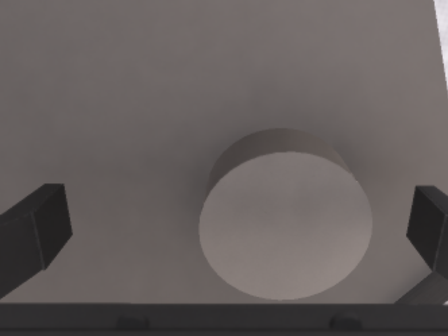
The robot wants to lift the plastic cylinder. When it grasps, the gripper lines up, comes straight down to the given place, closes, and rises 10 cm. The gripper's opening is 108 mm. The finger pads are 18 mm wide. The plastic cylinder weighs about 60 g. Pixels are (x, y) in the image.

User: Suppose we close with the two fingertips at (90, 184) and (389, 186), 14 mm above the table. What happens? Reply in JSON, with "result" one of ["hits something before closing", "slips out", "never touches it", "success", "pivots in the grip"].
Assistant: {"result": "success"}
